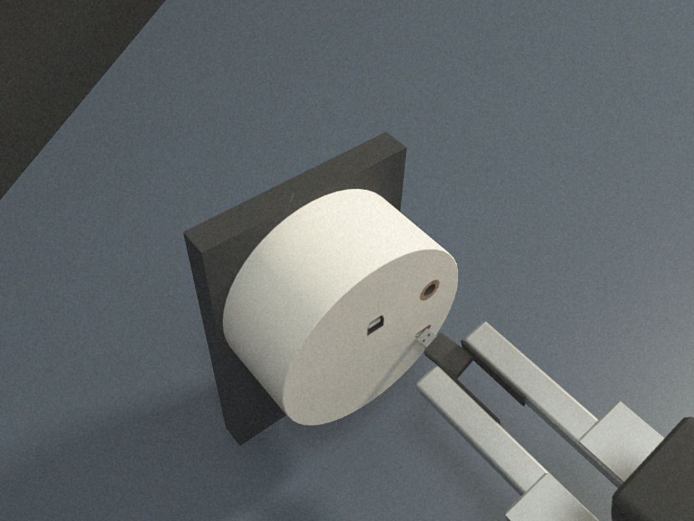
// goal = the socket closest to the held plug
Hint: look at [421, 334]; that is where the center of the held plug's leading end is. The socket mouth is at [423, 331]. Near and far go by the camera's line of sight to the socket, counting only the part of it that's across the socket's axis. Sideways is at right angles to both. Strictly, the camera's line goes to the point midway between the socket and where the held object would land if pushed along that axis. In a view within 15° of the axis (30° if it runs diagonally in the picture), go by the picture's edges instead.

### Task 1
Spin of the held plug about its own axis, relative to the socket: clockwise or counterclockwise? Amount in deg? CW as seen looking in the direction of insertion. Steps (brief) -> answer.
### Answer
Across its leading end, its midline runs from [415, 341] to [426, 328]
Matched to the socket, that would run from [415, 339] to [426, 329]
So it's rolled about 19° counterclockwise
Answer: Counterclockwise, 19 degrees
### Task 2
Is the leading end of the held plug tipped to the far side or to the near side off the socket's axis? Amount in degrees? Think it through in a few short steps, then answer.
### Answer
Leading end at [421, 334]
20 mm back along its center line: [454, 360]
If it were straight, that would be at [450, 362]
The difference has a component of 1.0 px to the far side
At about 0.76 px/mm, that's 1.0 / 0.76 = 1.3 mm
Its back end leans asin(1.3 / 20) = 4° that way, so its leading end points to the near side
Answer: Near side, 4 degrees
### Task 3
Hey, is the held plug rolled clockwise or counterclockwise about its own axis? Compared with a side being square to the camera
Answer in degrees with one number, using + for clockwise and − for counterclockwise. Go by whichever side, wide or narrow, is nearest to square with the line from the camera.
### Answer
13
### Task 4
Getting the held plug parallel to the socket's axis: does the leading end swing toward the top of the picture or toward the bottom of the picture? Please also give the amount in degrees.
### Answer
Up, 5 degrees
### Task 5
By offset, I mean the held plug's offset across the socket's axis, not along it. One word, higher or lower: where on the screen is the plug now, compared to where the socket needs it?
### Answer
lower
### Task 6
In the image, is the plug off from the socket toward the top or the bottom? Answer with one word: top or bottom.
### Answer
bottom
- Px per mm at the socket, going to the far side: 0.8
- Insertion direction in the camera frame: [-0.62, -0.59, 0.52]
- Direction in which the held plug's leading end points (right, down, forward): [-0.71, -0.54, 0.46]
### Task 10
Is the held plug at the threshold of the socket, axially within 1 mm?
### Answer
Yes
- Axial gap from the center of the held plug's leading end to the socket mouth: 0.6 mm
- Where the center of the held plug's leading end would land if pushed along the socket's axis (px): [420, 333]
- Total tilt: 7 degrees
